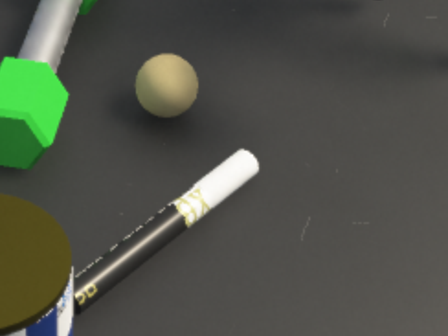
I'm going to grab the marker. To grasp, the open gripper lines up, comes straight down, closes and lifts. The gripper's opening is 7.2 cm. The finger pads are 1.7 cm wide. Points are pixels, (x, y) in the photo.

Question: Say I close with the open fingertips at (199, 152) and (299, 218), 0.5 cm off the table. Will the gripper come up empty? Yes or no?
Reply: No
